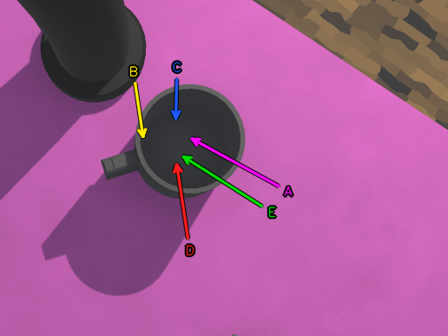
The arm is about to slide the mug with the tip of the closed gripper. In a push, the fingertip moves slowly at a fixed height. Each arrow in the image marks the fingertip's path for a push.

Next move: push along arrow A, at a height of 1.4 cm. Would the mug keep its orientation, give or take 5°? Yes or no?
No
